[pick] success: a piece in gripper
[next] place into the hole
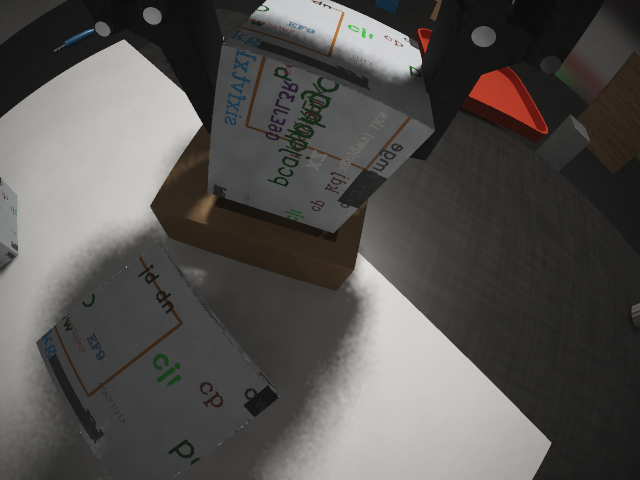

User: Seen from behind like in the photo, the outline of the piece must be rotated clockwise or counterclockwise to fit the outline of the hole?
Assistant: clockwise
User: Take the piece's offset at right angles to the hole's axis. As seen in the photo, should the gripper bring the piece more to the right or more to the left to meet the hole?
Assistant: It should bring it more to the right.
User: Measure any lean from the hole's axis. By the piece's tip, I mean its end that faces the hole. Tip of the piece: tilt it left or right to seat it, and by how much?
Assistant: Right by 11°
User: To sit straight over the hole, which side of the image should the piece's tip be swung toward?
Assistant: Right
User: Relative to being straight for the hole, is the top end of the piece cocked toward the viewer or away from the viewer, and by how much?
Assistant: Toward the viewer, 2°
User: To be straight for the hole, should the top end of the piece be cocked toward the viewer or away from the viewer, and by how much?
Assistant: Away from the viewer, 2°
